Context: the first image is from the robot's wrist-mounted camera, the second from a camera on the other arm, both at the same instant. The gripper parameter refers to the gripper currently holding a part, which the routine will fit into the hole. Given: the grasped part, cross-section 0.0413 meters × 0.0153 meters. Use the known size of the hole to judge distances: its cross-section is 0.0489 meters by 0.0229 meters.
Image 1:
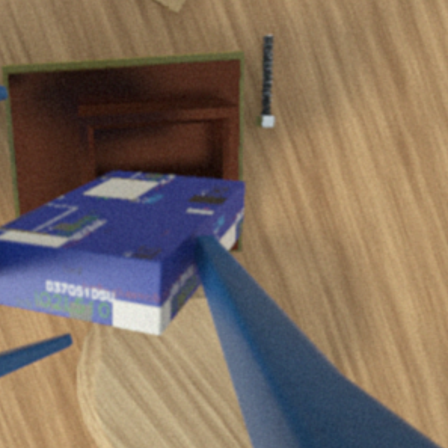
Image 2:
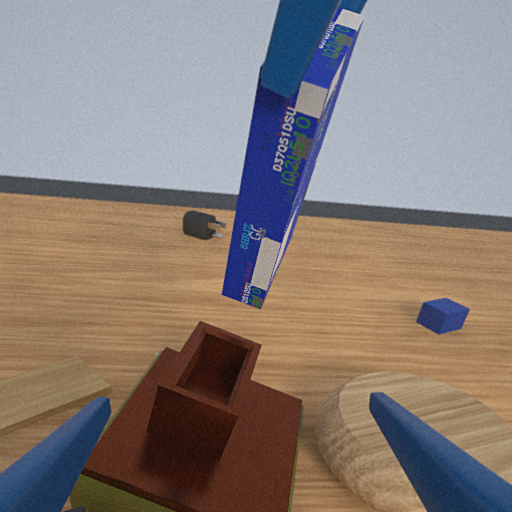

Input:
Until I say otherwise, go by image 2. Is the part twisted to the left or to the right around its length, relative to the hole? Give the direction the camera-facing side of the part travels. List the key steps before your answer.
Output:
Across its leading end, its midline runs from (240, 258) to (277, 271)
Matched to the hole, that would run from (239, 258) to (277, 271)
So it's rolled about 2° to the left
Final answer: left
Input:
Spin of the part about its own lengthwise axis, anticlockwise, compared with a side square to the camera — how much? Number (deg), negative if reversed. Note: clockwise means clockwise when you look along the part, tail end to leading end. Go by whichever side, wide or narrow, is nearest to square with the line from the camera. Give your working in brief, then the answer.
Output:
Across its leading end, its midline runs from (240, 258) to (277, 271)
Square to the camera, that would run from (239, 259) to (277, 269)
So it's rolled about 8° clockwise
Final answer: -8
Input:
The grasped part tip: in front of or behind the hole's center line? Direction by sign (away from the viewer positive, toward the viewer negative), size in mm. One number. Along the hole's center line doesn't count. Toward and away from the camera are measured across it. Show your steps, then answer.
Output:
Image 2: leading end at (258, 264), hole at (216, 362)
Image 1: leading end at (176, 200), hole at (159, 156)
Let g be the gap along the axis, d the offset away from image 2's camera, and s the offset to the right in image 2
s ≈ 2.8 mm
In image 2 it looks 41.0 mm out along the axis: 0.83 g + 0.56 d = 41.0
In image 1 it looks -1.2 mm across the axis (right is positive): 0.93 d - 0.36 s = -1.2
Solving: g = 49.5 mm, d = -0.2 mm
Final answer: -0.2
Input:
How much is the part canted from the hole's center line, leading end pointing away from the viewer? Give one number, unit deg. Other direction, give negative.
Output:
25
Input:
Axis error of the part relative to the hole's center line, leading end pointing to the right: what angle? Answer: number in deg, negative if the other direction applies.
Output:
4
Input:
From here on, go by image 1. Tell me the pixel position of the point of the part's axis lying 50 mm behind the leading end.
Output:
(113, 247)
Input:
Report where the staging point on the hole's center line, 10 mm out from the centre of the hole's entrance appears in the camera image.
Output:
(162, 162)
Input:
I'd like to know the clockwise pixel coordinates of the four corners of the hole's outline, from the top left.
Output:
(93, 130), (224, 122), (224, 182), (96, 189)
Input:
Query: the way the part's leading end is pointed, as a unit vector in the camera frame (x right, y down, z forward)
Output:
[0.44, -0.23, 0.87]
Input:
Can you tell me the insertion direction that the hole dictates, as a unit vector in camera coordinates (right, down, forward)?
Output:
[0.02, -0.29, 0.96]
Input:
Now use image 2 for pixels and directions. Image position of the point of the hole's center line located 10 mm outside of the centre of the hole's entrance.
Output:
(222, 344)
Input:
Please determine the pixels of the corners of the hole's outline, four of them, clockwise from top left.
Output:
(207, 329), (249, 345), (228, 402), (176, 382)
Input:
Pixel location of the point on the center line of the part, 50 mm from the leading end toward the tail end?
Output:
(290, 141)
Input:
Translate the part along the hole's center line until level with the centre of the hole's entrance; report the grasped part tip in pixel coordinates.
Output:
(222, 364)
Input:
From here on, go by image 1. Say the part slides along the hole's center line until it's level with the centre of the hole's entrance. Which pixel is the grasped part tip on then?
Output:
(159, 163)
